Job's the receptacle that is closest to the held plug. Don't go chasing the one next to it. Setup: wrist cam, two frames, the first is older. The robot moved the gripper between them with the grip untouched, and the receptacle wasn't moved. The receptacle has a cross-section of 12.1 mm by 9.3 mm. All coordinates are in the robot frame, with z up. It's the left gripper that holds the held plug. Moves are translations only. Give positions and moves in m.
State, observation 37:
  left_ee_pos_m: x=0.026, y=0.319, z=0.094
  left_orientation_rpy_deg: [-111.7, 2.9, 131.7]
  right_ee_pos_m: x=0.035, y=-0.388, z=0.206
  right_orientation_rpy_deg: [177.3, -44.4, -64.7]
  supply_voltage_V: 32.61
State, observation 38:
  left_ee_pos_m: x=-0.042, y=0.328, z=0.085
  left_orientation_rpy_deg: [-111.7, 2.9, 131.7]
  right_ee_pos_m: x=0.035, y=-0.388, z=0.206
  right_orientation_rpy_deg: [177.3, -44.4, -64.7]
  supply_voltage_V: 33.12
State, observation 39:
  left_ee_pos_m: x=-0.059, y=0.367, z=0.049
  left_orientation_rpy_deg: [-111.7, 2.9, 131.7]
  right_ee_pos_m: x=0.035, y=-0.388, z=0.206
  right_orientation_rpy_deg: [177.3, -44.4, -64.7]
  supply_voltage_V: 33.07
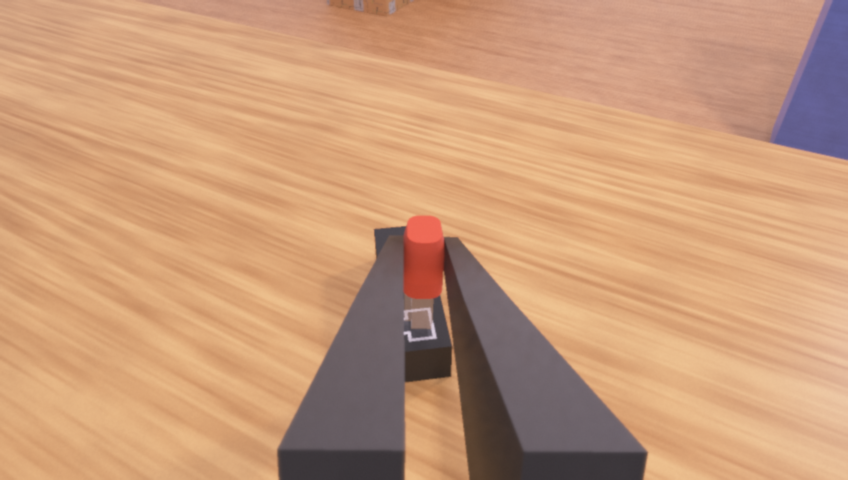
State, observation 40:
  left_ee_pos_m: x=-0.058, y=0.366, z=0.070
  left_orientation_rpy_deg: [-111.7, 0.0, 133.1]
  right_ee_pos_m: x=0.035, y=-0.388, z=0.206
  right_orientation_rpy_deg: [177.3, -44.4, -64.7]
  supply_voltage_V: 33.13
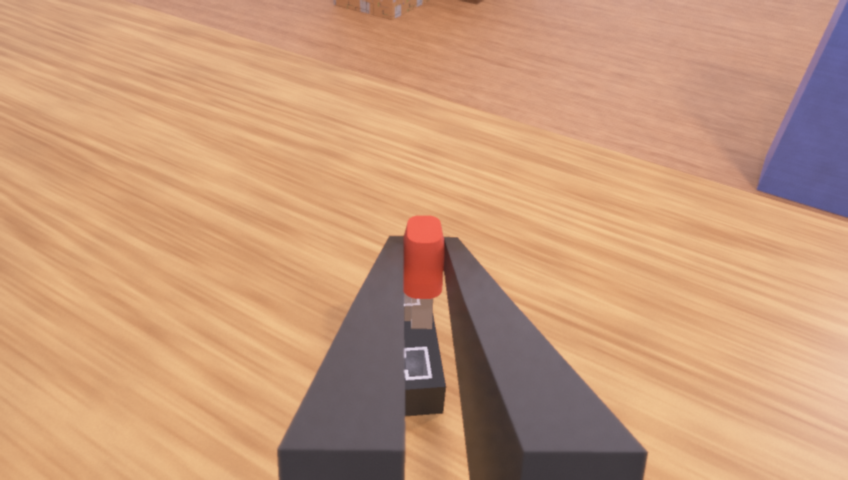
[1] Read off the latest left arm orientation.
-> [-111.7, 0.0, 133.1]
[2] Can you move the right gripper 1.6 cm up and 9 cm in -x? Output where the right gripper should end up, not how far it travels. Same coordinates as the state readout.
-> x=-0.055, y=-0.388, z=0.222
